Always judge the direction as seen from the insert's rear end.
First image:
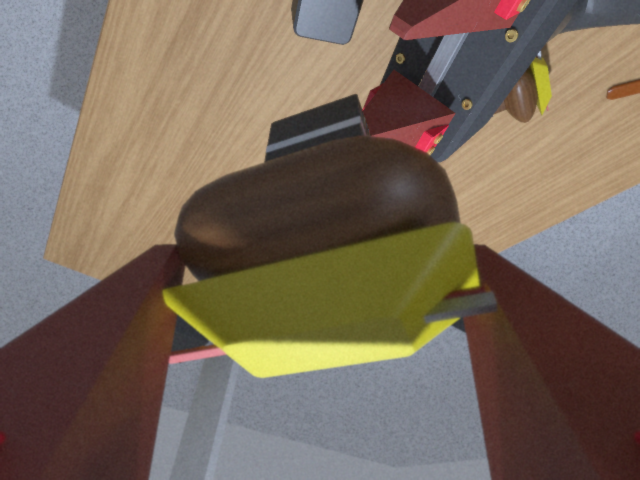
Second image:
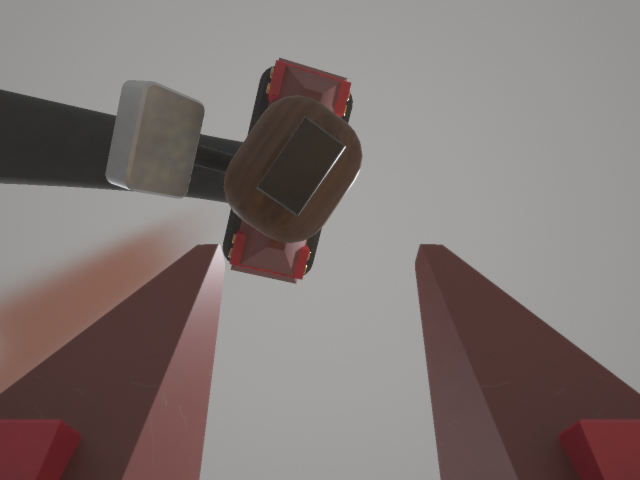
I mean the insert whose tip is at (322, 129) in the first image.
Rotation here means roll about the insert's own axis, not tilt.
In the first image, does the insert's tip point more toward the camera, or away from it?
away

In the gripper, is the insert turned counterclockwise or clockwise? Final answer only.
counterclockwise
